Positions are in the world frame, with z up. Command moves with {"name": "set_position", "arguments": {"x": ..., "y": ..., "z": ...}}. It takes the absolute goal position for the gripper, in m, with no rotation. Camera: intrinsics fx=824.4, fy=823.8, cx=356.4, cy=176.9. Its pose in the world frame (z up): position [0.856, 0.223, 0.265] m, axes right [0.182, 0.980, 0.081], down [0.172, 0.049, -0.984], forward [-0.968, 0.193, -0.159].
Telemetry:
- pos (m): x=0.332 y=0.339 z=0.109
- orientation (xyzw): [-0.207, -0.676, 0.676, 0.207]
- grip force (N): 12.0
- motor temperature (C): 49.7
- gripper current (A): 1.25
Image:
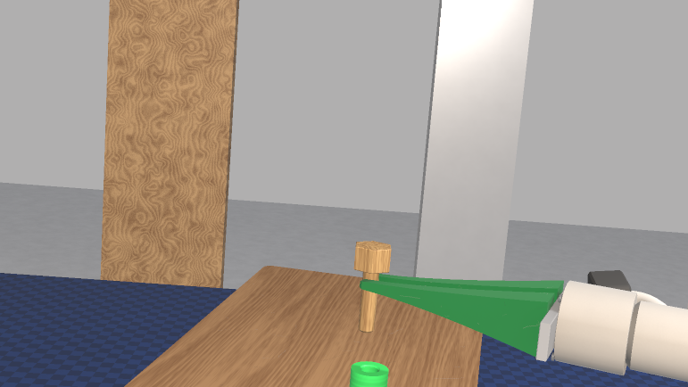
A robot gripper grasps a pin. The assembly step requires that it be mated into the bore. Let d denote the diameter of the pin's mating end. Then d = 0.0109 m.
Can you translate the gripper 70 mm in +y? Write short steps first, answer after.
Now at x=0.332 y=0.339 z=0.109
Move by x=0.000 y=0.070 z=0.000
x: 0.332 + 0.000 = 0.332
y: 0.339 + 0.070 = 0.409
z: 0.109 + 0.000 = 0.109
So: {"name": "set_position", "arguments": {"x": 0.332, "y": 0.409, "z": 0.109}}
